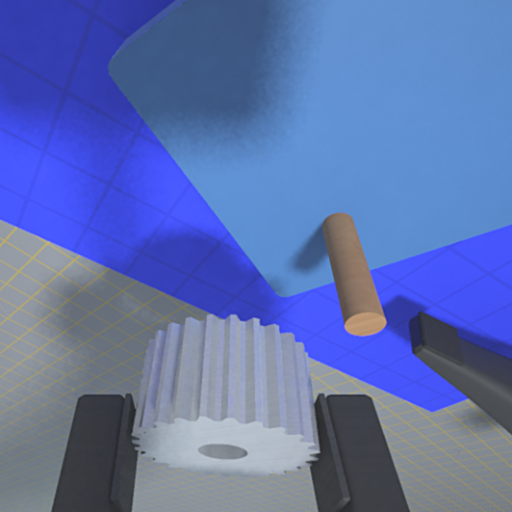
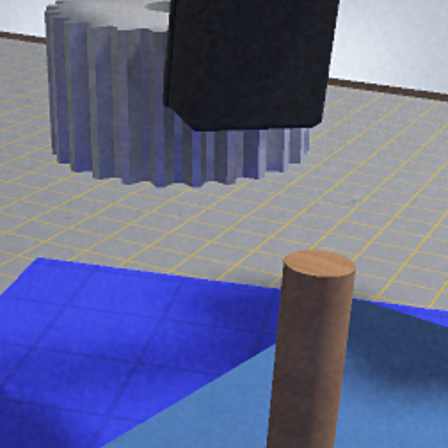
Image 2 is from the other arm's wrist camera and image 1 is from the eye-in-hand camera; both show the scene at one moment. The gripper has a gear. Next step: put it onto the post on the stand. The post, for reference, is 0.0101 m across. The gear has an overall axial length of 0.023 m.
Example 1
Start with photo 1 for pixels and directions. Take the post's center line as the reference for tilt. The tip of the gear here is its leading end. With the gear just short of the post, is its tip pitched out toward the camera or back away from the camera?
Out toward the camera
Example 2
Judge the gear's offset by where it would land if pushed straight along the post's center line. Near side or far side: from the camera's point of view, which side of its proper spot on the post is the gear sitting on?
Far side
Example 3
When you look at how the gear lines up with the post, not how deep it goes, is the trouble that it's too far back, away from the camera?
Yes
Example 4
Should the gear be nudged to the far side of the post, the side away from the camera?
No
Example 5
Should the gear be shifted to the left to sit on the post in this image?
No
